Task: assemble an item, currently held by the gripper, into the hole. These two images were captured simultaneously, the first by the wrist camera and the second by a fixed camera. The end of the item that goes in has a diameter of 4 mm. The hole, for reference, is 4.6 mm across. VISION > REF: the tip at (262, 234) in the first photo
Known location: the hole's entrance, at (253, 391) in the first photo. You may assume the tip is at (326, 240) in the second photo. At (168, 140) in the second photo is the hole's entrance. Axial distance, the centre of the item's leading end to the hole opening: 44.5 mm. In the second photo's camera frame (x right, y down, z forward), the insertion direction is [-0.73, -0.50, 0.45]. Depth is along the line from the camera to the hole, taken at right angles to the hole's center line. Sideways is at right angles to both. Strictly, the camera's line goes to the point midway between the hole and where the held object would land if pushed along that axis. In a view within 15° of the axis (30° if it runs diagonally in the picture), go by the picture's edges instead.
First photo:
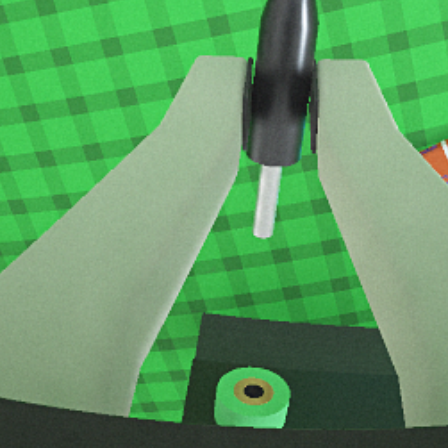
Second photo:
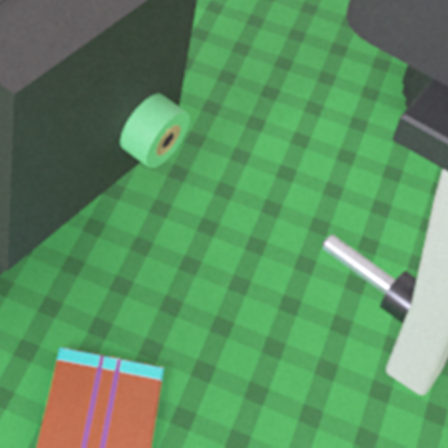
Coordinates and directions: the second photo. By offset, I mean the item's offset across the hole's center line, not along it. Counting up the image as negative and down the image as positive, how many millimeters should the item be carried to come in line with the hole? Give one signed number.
+3 mm
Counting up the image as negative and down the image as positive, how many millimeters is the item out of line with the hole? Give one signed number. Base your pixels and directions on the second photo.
-3 mm
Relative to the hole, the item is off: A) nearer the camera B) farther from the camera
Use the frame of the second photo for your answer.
B
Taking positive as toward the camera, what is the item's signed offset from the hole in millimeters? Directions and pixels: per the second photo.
-1 mm
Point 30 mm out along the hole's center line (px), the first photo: (269, 292)
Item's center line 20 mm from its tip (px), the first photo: (274, 144)
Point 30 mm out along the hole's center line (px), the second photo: (266, 212)
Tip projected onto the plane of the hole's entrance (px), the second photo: (176, 132)
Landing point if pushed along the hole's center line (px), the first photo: (239, 391)
